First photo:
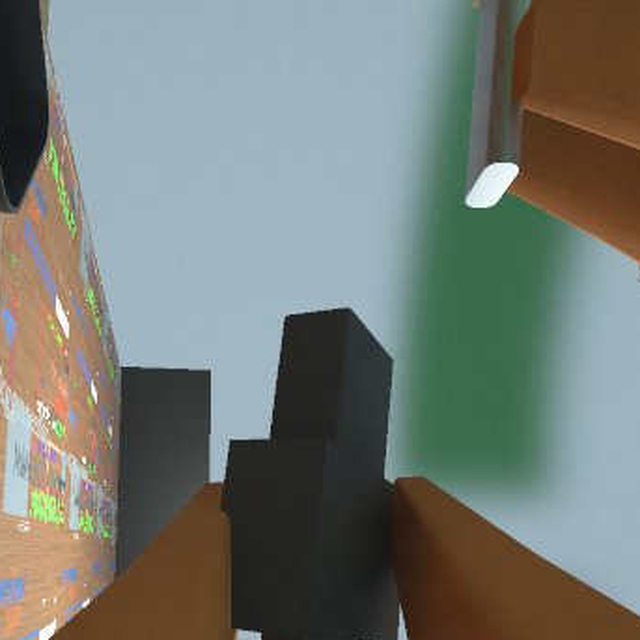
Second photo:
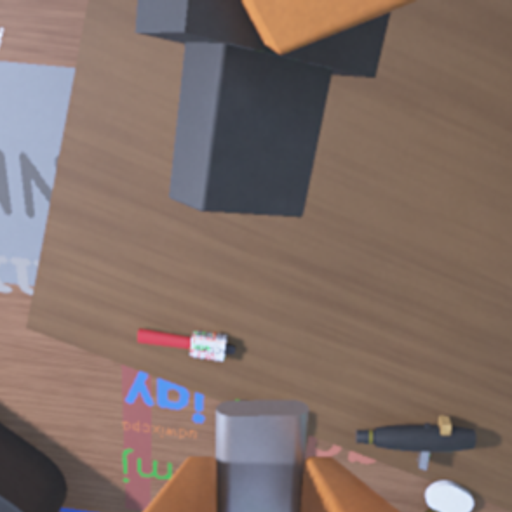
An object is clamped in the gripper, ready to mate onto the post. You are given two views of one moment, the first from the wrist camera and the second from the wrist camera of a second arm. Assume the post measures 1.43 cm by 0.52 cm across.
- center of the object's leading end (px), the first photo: (341, 338)
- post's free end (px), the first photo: (490, 186)
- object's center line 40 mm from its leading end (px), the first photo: (316, 592)
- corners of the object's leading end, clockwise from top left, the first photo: (282, 314), (350, 305), (394, 360), (335, 365)
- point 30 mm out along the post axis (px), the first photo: (477, 371)
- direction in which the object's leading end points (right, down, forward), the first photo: [0.12, -0.96, 0.24]
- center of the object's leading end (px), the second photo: (236, 208)
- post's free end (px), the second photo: (262, 407)
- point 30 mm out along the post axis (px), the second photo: (270, 205)
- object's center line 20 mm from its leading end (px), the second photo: (258, 69)
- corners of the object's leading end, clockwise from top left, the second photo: (166, 197), (266, 204), (304, 218), (201, 212)
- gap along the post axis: 26 mm
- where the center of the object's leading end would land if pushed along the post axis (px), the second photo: (234, 354)
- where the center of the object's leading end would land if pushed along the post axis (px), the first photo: (356, 183)
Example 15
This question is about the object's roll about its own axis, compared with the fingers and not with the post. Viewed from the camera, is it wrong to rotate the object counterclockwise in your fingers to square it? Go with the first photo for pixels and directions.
Yes
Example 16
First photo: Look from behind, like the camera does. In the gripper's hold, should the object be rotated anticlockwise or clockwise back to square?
It should be rotated clockwise by 28 degrees.
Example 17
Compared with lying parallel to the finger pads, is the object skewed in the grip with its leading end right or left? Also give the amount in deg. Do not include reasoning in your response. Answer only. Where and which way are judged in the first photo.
right, 9°
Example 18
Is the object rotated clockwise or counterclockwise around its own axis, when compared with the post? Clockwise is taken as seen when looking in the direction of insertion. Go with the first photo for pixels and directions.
counterclockwise
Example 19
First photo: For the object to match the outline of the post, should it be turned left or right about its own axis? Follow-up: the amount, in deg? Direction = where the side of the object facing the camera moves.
right, 29°
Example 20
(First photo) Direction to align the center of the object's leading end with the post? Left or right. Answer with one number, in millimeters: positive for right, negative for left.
21
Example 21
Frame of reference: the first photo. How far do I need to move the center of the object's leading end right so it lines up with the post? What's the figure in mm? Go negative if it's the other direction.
21
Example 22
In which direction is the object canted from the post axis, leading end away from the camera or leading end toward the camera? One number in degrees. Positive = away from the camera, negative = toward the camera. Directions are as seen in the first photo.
9
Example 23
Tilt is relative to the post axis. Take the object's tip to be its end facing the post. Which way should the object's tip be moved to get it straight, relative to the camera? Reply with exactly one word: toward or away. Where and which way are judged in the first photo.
toward
